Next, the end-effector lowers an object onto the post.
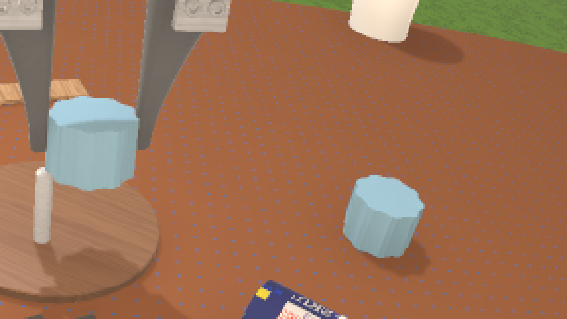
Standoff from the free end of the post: 1.8 mm
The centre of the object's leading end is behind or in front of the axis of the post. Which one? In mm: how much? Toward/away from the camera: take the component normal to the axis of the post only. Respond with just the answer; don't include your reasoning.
0.5 mm in front
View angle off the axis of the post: 57 deg
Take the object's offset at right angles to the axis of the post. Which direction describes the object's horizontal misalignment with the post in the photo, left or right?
Right
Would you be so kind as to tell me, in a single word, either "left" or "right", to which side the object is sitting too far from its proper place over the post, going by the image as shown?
right
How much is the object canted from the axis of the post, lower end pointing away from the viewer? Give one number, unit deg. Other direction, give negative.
-6
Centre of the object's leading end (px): (89, 169)
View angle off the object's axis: 63 deg
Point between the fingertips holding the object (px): (89, 148)
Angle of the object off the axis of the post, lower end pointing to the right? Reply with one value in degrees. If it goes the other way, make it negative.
1
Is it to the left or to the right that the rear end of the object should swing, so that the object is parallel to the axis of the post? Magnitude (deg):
1 deg right
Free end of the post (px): (45, 170)
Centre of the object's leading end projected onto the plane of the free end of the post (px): (89, 173)
